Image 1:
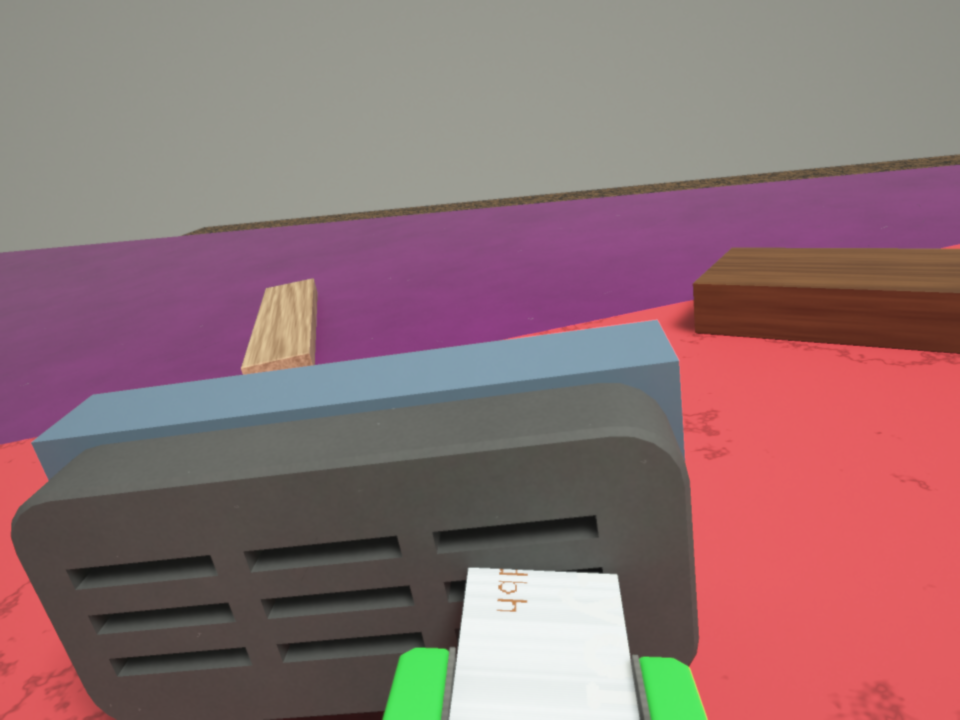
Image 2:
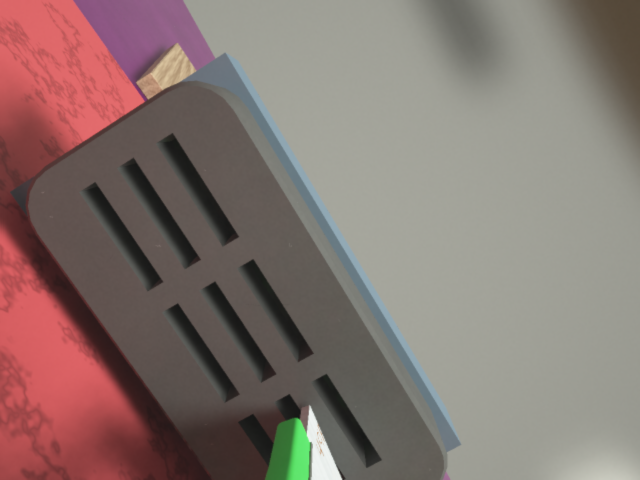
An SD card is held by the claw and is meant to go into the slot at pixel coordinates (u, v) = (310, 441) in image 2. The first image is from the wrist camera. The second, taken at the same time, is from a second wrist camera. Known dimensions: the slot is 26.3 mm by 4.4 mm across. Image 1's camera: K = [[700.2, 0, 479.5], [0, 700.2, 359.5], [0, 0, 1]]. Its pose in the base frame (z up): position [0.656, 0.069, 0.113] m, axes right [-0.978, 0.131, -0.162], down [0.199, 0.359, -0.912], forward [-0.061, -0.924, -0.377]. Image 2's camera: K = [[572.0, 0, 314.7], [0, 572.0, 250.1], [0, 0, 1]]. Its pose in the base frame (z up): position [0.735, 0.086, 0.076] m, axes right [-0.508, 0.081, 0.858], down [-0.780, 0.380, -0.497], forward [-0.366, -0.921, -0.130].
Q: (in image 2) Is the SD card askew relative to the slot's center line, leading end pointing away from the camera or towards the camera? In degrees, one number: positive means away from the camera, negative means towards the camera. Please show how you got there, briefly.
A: Leading end at [324, 449]
10 mm back along its center line: [323, 473]
If it were straight, that would be at [324, 474]
The difference has a component of 0.4 px towards the camera
At about 3.96 px/mm, that's 0.4 / 3.96 = 0.1 mm
Its back end leans asin(0.1 / 10) = 1° that way, so its leading end points away from the camera
Final answer: +1
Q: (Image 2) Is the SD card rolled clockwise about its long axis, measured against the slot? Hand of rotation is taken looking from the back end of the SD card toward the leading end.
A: yes
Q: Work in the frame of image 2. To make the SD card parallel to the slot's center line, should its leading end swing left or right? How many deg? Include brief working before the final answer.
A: Leading end at [324, 449]
10 mm back along its center line: [323, 473]
If it were straight, that would be at [324, 474]
The difference has a component of 1.1 px left
At about 4.48 px/mm, that's 1.1 / 4.48 = 0.2 mm
Its back end leans asin(0.2 / 10) = 1° that way, so its leading end points right
Final answer: 1 degree left
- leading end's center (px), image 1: [542, 575]
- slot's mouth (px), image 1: [523, 585]
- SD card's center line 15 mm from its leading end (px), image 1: [543, 647]
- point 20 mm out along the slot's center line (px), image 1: [524, 683]
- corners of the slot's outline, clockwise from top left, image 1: [443, 581], [602, 566], [605, 588], [448, 602]
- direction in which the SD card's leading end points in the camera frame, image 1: [0.07, -0.41, 0.91]
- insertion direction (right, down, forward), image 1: [0.05, -0.39, 0.92]
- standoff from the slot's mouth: 0.4 mm
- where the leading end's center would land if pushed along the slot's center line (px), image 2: [324, 448]
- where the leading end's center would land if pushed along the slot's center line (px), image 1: [542, 573]
